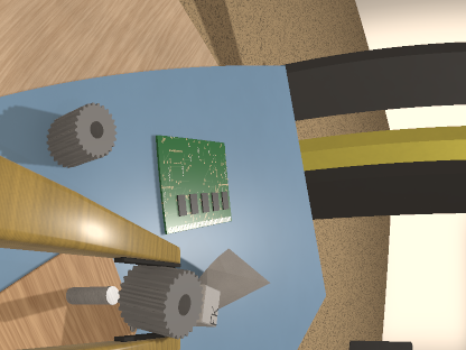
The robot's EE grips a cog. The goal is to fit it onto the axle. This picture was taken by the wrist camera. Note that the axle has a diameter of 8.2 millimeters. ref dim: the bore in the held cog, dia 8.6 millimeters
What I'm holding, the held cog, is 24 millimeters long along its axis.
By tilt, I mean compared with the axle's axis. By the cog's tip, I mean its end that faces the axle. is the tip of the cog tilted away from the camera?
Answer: no
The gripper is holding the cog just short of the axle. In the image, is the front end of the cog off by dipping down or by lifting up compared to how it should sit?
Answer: up
